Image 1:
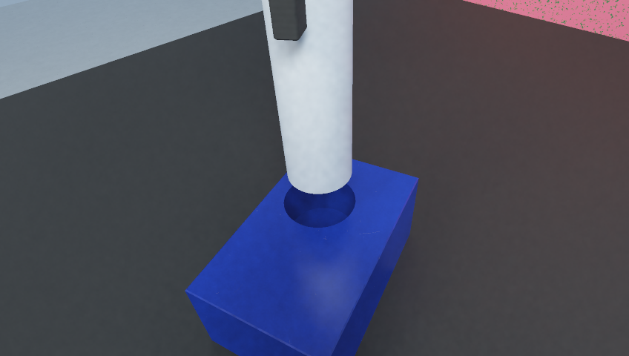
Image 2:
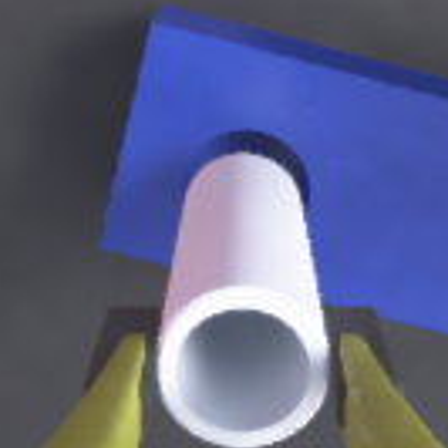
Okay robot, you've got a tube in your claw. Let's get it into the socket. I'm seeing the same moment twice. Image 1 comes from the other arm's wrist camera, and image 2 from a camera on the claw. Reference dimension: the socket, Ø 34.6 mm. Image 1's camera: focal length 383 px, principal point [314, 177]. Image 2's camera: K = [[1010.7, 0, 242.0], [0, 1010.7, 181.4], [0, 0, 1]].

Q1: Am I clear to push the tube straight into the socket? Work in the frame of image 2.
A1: Yes. It's lined up and straight, so guide it straight in.
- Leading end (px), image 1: [319, 171]
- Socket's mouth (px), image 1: [319, 200]
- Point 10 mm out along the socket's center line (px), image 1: [318, 185]
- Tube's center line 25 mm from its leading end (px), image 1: [316, 125]
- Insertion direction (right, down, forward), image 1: [0.06, 0.74, 0.67]
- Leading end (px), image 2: [242, 210]
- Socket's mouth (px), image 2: [245, 193]
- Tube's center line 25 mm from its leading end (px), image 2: [242, 242]
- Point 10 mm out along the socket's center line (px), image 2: [245, 204]
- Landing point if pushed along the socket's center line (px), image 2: [242, 189]
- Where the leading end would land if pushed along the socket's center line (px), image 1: [321, 199]
